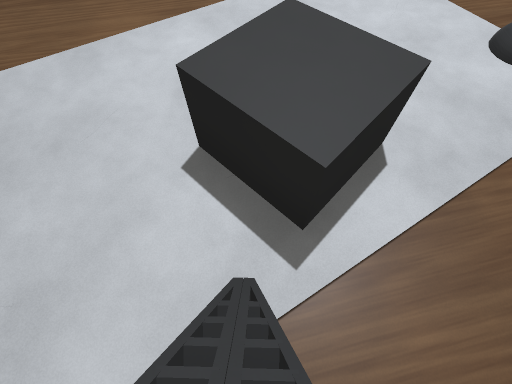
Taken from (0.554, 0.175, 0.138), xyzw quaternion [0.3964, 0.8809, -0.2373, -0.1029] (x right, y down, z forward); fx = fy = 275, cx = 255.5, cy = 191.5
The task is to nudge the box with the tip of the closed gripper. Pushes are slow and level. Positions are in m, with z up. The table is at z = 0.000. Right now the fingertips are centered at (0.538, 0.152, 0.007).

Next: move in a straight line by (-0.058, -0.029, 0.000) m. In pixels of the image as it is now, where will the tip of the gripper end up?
(275, 171)

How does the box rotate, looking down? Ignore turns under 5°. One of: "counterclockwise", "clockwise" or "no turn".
no turn

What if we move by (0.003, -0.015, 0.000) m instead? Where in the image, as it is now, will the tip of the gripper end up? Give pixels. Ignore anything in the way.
(216, 265)
